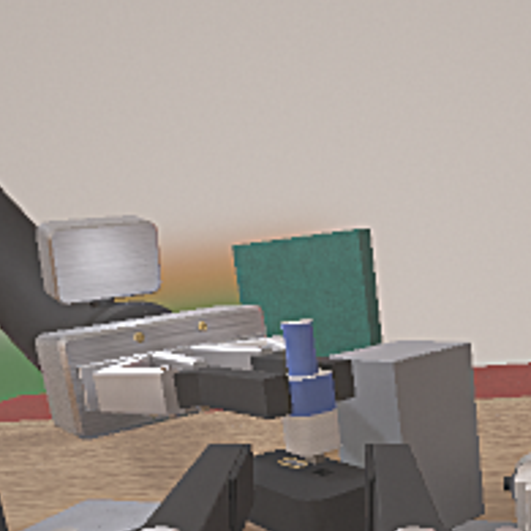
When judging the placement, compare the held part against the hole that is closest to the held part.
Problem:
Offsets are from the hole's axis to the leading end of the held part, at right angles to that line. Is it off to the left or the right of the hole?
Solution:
left
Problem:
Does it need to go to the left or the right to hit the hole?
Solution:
right
